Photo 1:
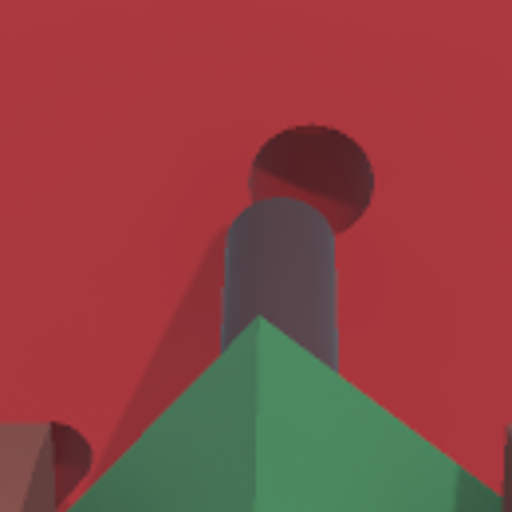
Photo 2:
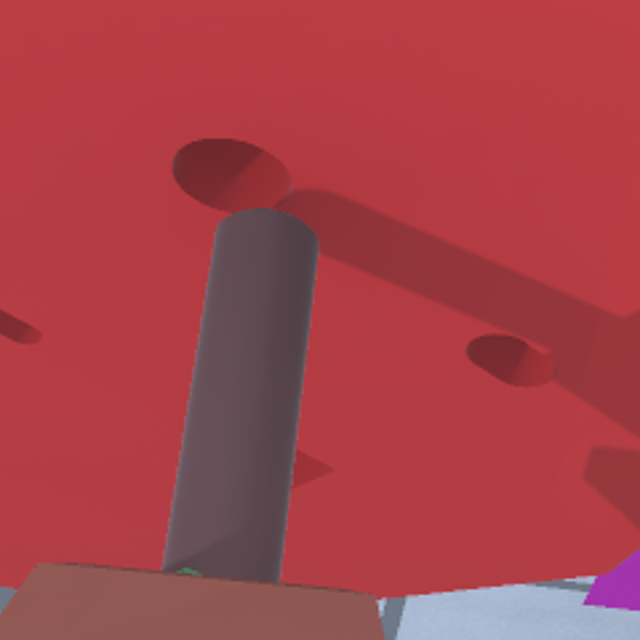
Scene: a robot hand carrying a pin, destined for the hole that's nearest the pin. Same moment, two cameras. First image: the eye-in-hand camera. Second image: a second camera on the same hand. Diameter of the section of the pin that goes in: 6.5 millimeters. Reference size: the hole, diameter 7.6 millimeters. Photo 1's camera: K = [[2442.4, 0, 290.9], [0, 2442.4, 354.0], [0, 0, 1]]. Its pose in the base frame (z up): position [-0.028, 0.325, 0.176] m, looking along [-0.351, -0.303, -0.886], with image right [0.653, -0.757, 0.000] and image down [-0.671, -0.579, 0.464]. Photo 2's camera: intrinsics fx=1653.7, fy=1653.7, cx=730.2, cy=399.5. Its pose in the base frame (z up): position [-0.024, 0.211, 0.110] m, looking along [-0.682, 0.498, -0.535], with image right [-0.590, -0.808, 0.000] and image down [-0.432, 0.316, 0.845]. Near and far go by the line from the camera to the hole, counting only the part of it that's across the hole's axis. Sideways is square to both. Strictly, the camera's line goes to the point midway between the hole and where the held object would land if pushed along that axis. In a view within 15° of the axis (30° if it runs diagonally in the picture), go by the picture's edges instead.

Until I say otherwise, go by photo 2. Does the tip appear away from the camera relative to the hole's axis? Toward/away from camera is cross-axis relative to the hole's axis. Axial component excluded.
yes
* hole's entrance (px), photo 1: [311, 183]
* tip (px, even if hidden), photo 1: [280, 243]
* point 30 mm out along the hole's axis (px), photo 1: [315, 426]
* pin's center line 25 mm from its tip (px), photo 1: [278, 467]
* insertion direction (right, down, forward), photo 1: [0.00, -0.46, 0.89]
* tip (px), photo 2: [268, 235]
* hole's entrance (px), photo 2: [232, 177]
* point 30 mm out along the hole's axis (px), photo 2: [144, 600]
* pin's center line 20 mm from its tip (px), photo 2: [230, 508]
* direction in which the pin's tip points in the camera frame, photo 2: [-0.04, -0.85, 0.53]
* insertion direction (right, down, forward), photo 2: [0.00, -0.84, 0.54]
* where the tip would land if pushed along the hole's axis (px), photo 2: [274, 201]
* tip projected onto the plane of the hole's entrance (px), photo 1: [280, 223]
